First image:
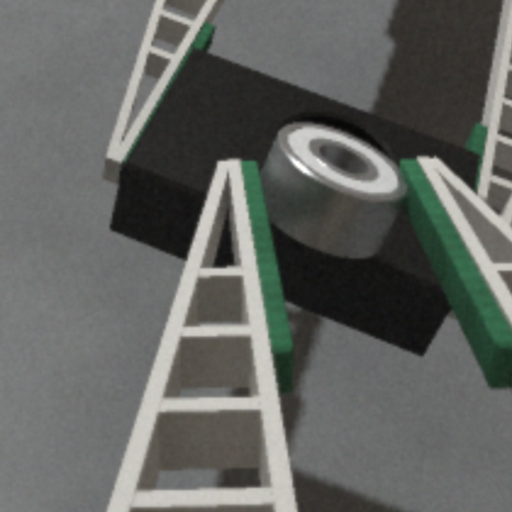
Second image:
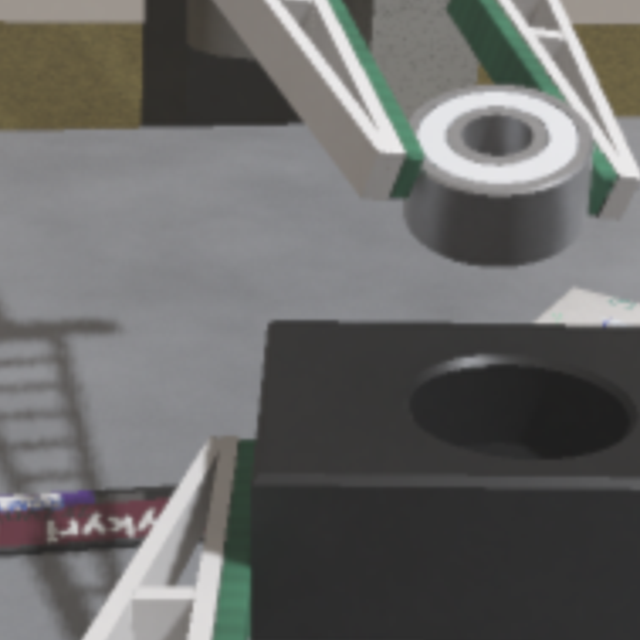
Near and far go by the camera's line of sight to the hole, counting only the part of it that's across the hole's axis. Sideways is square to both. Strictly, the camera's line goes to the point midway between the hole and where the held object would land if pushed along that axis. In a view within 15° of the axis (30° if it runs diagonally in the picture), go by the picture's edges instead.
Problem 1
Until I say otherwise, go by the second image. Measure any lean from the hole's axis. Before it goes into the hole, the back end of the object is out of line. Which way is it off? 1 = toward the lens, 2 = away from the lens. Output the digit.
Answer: 1
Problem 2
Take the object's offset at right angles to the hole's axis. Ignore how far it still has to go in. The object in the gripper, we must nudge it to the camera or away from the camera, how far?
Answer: To the camera, 24.4 mm.
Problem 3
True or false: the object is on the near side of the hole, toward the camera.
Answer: False
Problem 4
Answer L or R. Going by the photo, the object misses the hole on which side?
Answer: L
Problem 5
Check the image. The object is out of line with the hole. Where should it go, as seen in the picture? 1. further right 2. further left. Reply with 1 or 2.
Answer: 1
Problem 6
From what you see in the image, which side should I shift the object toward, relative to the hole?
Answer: The right
